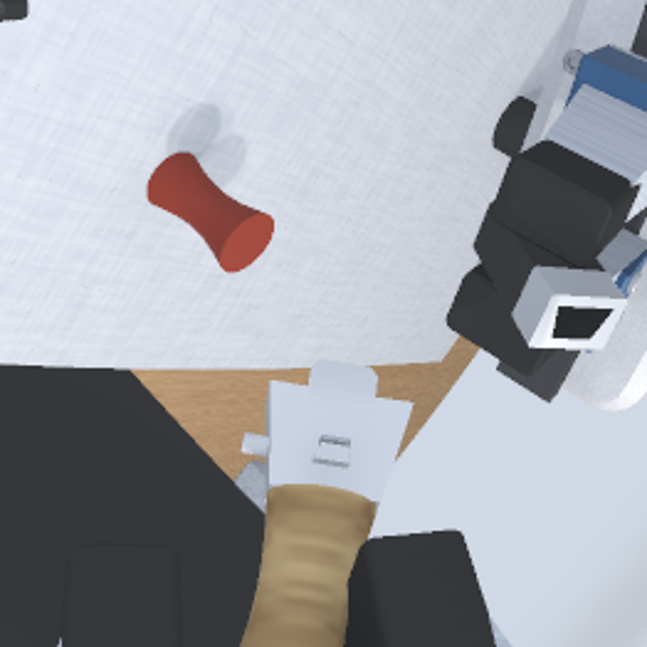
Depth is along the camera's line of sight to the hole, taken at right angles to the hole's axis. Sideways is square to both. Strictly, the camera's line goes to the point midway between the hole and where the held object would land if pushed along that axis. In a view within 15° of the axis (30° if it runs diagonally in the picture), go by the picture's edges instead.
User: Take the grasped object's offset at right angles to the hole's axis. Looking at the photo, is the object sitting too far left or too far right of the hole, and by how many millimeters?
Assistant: Too far left, 30 mm
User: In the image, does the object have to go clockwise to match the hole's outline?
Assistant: Yes.
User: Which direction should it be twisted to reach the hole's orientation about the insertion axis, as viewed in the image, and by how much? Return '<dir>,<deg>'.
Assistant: clockwise,9
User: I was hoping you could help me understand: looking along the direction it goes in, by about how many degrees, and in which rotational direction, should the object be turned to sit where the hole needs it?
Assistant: 9° clockwise
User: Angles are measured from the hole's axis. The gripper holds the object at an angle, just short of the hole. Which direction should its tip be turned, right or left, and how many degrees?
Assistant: Left, 19 degrees
